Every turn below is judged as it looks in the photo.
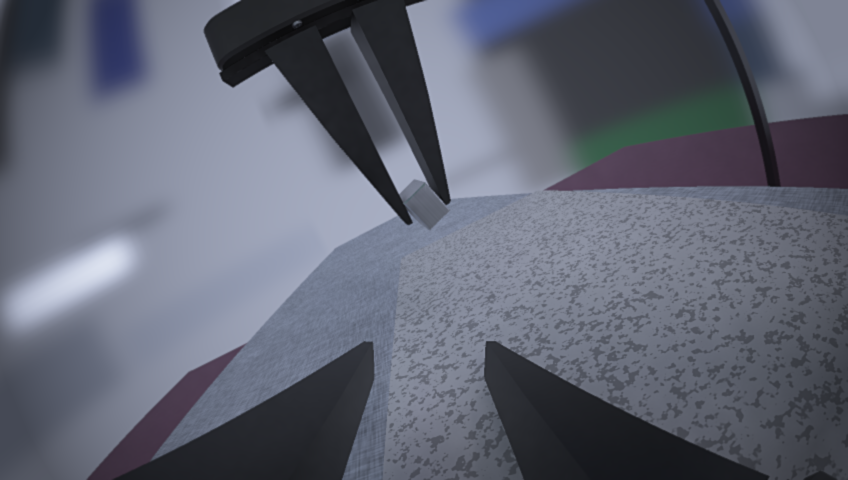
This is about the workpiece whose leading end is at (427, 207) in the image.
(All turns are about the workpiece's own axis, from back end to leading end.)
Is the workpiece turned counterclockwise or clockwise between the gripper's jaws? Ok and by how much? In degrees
Counterclockwise, 16.6°
